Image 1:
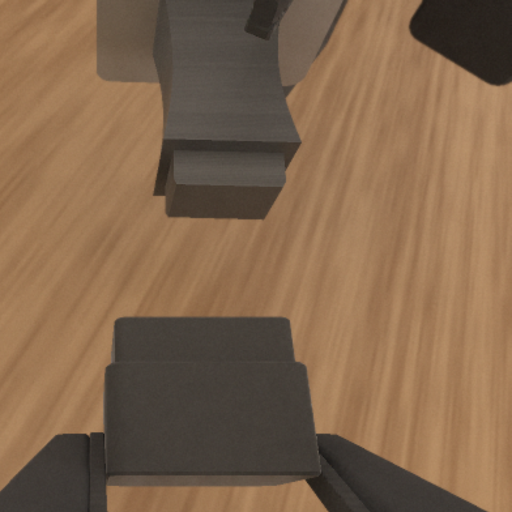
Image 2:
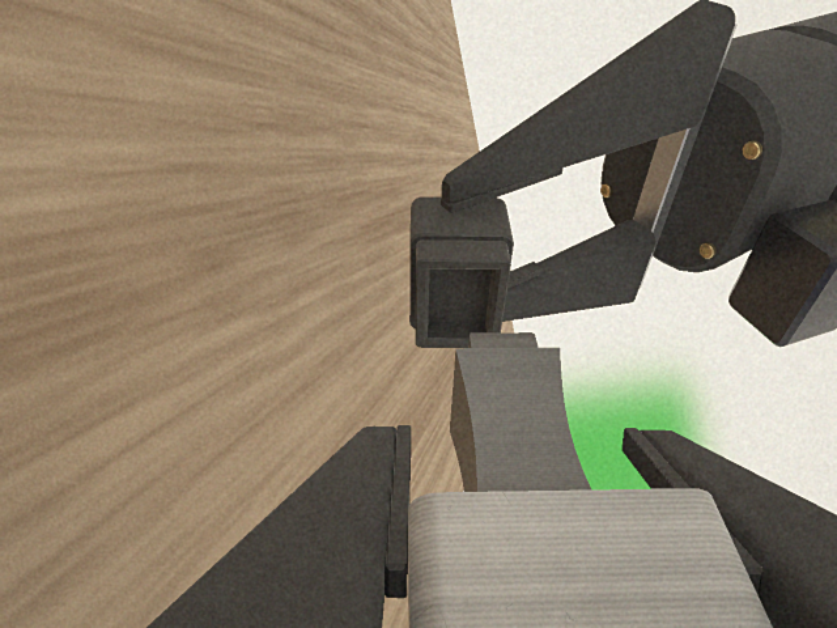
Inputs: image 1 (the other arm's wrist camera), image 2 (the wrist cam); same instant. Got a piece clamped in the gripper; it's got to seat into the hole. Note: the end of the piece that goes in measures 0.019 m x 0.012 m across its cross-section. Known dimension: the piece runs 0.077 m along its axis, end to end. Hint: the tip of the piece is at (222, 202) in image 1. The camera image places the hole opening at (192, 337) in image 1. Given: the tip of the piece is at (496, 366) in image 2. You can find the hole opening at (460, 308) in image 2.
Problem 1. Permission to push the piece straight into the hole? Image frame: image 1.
Not yet. Tilt the piece's tail end 2° left, pivoting on its leading end. Move the piece 7.0 mm left and 4.2 mm farther from the camera. Then push it straight in.

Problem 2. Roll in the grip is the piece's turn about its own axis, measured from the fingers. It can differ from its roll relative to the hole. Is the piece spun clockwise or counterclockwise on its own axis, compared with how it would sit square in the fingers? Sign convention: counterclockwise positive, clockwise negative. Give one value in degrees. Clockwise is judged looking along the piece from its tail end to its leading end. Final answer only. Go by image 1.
0
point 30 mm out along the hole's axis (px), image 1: (182, 188)
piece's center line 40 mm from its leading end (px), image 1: (214, 28)
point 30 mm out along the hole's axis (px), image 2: (467, 412)
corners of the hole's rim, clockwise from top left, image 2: (429, 271), (496, 272), (487, 341), (427, 340)
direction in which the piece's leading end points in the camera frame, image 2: [-0.02, -0.66, 0.75]
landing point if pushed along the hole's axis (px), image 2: (486, 289)
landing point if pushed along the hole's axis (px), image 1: (234, 326)

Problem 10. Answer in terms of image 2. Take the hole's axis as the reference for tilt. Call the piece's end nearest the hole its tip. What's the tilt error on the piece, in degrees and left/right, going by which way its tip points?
2° left

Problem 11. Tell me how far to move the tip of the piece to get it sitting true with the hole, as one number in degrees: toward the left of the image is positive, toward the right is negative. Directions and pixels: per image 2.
-2°
